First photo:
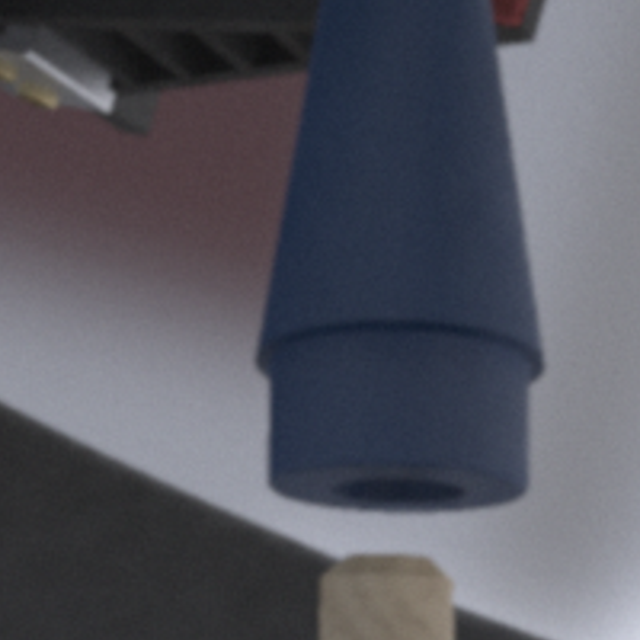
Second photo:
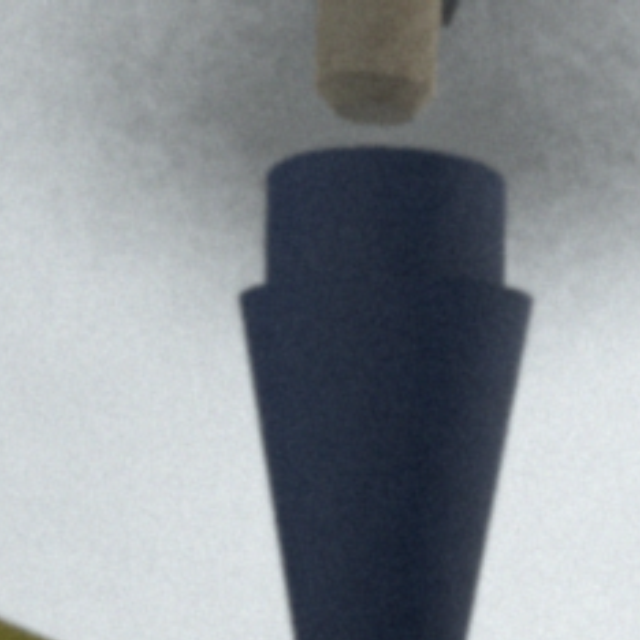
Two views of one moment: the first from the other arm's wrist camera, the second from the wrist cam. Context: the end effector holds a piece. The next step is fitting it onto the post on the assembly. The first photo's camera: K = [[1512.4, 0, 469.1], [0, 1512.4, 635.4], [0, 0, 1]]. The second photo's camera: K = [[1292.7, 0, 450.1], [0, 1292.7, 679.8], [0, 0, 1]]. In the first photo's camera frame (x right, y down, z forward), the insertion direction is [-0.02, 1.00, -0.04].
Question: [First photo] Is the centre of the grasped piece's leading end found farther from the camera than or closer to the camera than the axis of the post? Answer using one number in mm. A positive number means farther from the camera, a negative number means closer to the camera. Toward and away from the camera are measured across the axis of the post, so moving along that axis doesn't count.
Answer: 1.4

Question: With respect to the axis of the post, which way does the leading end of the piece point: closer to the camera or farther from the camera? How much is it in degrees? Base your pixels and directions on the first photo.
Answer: closer, 3°

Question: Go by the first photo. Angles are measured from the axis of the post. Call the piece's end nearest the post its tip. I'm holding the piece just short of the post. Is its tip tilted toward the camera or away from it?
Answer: Toward the camera.
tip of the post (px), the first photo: (388, 557)
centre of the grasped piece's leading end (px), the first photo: (398, 491)
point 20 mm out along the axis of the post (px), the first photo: (393, 331)
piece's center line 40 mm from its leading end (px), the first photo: (405, 57)
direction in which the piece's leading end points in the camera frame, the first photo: [-0.01, 1.00, -0.09]
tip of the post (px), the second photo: (373, 114)
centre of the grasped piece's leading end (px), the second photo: (386, 181)
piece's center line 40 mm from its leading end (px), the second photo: (380, 601)
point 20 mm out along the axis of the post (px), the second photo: (362, 330)
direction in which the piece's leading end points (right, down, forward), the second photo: [0.02, -0.99, -0.10]
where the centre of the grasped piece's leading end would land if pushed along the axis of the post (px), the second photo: (390, 115)
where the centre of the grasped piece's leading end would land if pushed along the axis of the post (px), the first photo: (397, 559)
